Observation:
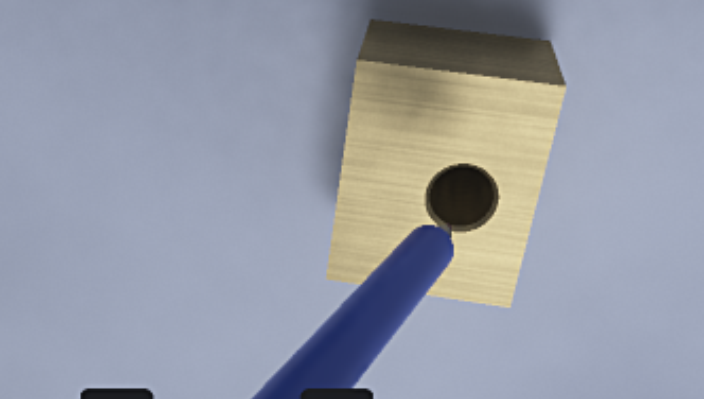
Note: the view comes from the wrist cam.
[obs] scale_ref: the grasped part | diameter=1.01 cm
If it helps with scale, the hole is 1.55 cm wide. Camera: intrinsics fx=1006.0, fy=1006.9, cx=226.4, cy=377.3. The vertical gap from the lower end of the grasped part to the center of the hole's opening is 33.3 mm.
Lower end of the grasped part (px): (448, 226)
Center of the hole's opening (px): (461, 198)
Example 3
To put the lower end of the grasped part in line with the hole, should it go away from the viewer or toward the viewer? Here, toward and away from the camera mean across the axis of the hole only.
Away
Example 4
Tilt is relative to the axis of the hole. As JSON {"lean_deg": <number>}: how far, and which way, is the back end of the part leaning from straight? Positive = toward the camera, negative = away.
{"lean_deg": 6.4}
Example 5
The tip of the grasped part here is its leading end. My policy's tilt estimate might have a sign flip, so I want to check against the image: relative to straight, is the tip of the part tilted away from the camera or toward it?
The tip is tilted away from the camera.
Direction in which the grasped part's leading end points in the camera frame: [0.42, -0.40, 0.82]
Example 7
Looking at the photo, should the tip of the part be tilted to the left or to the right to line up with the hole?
To the left.
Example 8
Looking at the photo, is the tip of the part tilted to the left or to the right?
To the right.
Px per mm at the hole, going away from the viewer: 3.9
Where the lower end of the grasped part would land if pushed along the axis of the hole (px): (449, 173)
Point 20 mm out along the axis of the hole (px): (461, 229)
